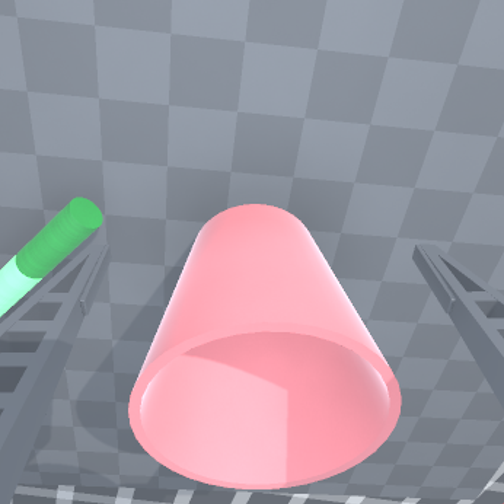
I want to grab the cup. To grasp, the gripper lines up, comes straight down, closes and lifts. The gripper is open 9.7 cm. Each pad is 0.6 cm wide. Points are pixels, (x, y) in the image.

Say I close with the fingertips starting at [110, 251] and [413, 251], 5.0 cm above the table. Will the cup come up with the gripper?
No.
